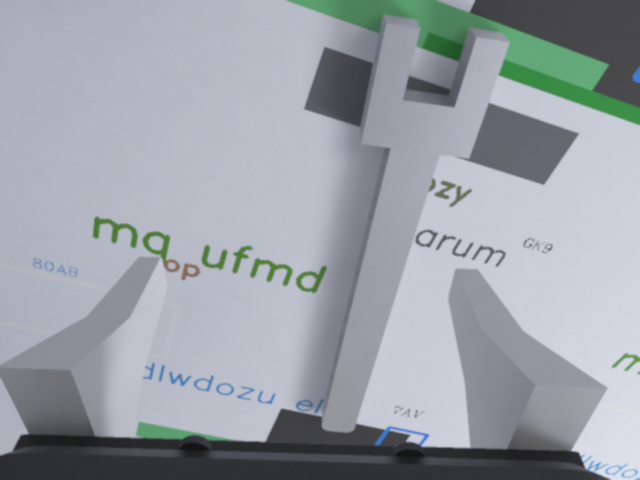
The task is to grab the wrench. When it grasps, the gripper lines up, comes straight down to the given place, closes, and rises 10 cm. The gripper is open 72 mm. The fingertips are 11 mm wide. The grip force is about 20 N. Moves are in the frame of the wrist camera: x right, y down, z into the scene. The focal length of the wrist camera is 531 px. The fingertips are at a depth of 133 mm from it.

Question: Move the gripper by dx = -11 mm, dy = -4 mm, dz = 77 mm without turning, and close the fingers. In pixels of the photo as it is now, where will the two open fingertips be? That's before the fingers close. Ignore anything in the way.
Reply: [194, 251] and [377, 258]

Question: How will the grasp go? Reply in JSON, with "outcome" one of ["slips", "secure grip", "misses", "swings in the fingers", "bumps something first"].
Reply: {"outcome": "bumps something first"}

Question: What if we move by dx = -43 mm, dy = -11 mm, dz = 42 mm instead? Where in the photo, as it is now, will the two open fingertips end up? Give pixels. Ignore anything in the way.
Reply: [70, 232] and [289, 240]

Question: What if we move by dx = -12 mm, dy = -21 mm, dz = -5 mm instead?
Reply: [110, 187] and [408, 199]
